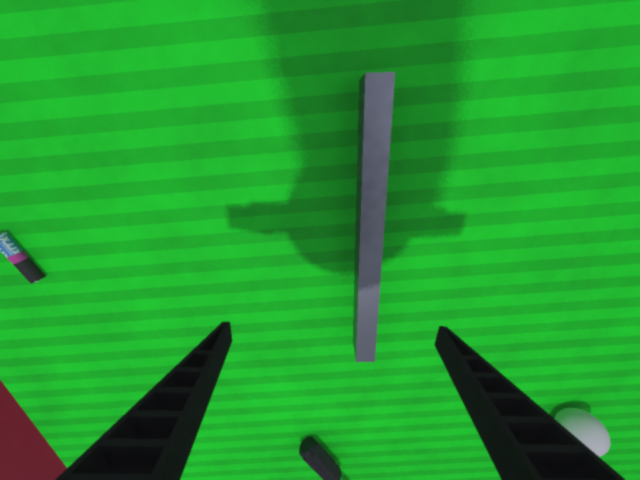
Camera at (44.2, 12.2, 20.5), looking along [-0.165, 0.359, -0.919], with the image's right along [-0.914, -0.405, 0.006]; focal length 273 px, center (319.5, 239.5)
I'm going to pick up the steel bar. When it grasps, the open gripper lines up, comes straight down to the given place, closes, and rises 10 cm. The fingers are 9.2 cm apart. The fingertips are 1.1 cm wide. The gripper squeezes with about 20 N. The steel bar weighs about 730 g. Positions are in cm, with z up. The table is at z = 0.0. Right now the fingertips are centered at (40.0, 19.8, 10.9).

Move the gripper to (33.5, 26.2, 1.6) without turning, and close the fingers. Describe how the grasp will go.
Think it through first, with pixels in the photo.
Open fingertips: (313, 333) and (416, 335)
Their height above the table: 1.6 cm
Way in: clear.
The fingers overlap it by 0.9 cm from their tips.
Width at the pads: 1.6 cm
Once gripped, the pads press on it head-on.
Weight: about 730 g
Center of mass: (368, 242), 8.7 cm horizontally from the middle of where it's gripped
That's more twist than the pads can resist.
Answer: It swings in the fingers, since they grip too far from its center of mass.
